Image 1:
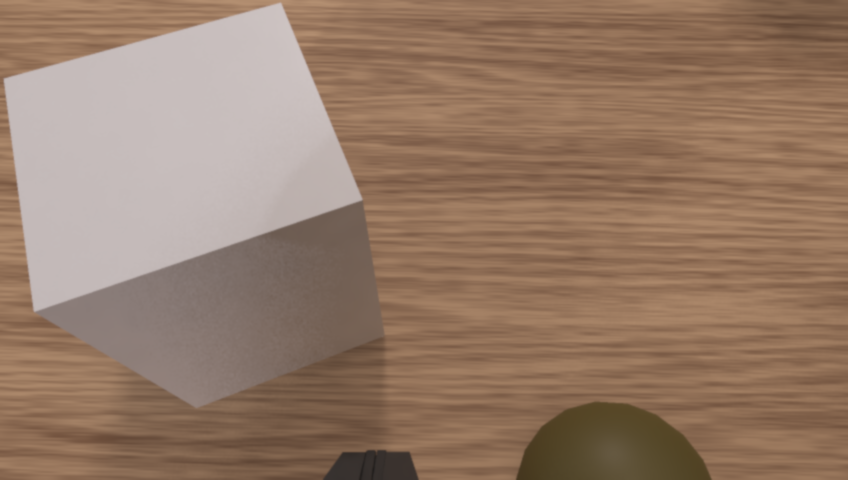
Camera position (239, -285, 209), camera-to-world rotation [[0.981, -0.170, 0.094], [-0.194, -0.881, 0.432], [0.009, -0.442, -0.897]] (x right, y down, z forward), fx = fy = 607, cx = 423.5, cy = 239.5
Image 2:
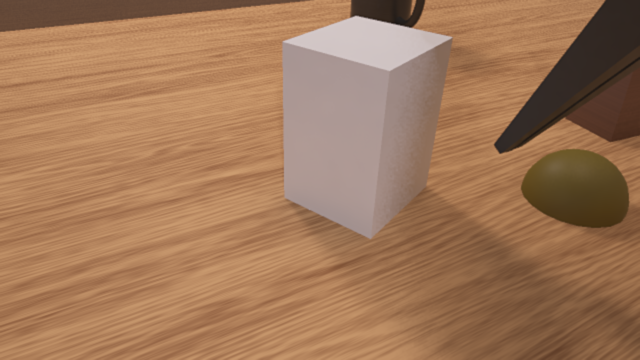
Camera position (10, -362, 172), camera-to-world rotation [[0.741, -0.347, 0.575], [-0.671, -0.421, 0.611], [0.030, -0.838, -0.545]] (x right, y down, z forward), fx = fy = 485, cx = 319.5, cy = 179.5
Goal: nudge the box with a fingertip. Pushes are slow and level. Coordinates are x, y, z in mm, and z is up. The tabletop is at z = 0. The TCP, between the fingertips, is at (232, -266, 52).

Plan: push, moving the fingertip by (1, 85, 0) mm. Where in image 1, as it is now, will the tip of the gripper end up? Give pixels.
(335, 170)

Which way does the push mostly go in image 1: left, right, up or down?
up

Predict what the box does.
It slides, and turns counterclockwise by about 45° (seen from above).
